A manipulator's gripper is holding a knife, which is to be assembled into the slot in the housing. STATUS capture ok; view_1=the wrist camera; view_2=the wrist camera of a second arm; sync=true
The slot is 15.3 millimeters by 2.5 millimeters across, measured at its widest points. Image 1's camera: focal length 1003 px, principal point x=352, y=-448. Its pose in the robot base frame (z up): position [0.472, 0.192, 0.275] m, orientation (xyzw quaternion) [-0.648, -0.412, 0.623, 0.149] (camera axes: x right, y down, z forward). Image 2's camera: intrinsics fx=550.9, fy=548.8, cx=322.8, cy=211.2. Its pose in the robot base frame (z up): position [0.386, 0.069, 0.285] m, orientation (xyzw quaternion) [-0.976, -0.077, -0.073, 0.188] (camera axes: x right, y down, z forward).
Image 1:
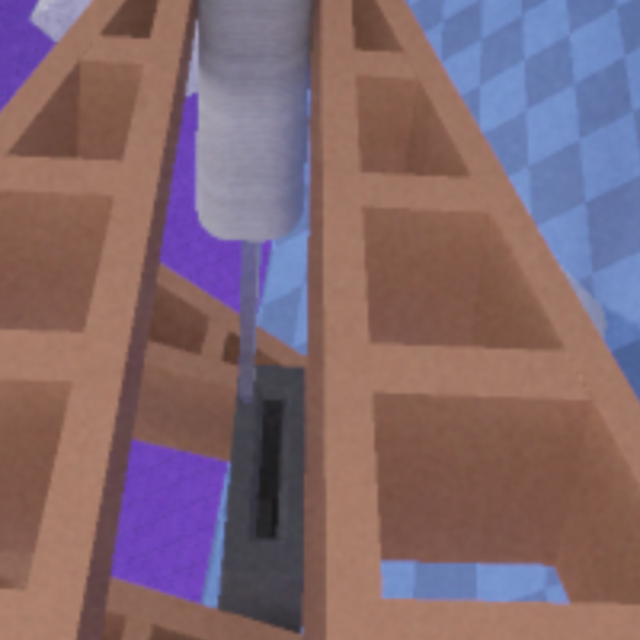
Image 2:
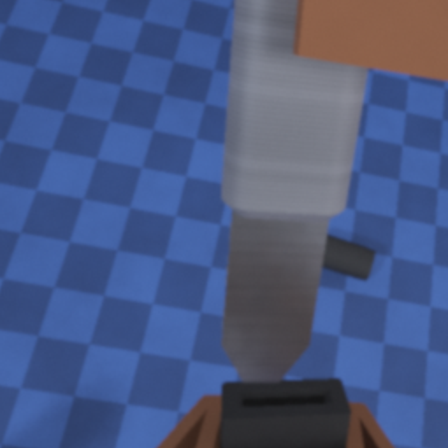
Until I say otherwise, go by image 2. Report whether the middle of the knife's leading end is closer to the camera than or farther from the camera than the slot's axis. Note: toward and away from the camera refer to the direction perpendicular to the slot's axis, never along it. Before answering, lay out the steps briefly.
Image 2: tip at x=261, y=380, slot at x=285, y=397
Image 1: tip at x=248, y=376, slot at x=270, y=459
Let g be the gap along the axis, d the offset away from image 2's camera, and s the offset to the right in image 2
s ≈ -4.4 mm
In image 2 it looks 2.4 mm out along the axis: 0.78 g + 0.63 d + 0.02 s = 2.4
In image 1 it looks -3.9 mm across the axis (right is positive): 1.0 d - 0.08 s = -3.9
Solving: g = 6.6 mm, d = -4.3 mm
So: closer

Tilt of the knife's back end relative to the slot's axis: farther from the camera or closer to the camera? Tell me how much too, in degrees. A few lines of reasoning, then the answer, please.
Tip at x=261, y=380
50 mm back along its center line: x=296, y=87
If it were straight, that would be at x=279, y=83
The difference has a component of 2.0 px closer to the camera
At about 0.94 px/mm, that's 2.0 / 0.94 = 2.1 mm
Its back end leans asin(2.1 / 50) = 2° that way, so its tip points farther from the camera
So: 2 deg closer

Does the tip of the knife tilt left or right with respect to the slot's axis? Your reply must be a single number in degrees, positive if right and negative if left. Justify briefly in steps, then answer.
Tip at x=261, y=380
50 mm back along its center line: x=296, y=87
If it were straight, that would be at x=279, y=83
The difference has a component of 17.2 px right
At about 7.29 px/mm, that's 17.2 / 7.29 = 2.4 mm
Its back end leans asin(2.4 / 50) = 3° that way, so its tip points left
So: -3
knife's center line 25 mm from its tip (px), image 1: x=252, y=226
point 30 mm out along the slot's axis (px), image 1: x=290, y=269
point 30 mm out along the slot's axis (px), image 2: x=297, y=247
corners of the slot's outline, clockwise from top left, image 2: x=242, y=394, x=325, y=391, x=327, y=400, x=243, y=403
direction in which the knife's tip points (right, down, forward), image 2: [-0.14, 0.92, 0.38]
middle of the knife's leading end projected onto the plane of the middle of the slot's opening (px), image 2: x=259, y=412
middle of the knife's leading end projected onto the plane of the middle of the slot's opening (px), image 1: x=244, y=415
